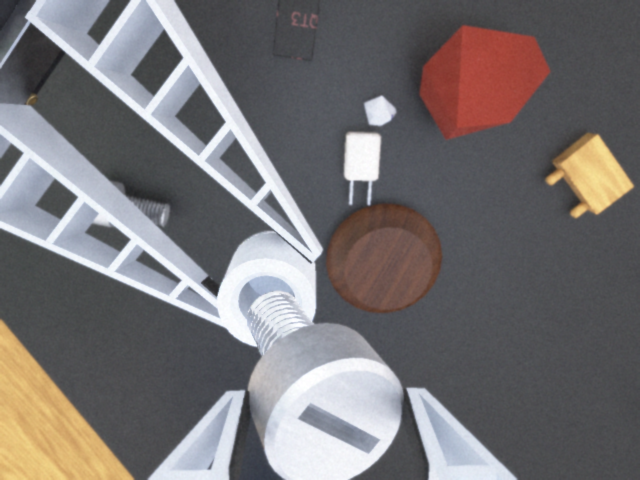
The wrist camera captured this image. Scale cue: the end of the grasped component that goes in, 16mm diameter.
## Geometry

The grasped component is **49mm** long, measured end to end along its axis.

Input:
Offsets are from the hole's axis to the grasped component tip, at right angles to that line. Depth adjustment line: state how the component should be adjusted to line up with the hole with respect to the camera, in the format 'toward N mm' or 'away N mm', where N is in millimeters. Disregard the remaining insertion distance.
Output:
away 0.8 mm

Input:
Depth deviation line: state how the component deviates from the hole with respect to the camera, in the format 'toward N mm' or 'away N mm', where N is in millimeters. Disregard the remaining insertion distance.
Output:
toward 0.8 mm

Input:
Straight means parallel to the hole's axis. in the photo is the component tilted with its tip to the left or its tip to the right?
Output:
left

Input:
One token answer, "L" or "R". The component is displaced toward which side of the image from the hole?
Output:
R
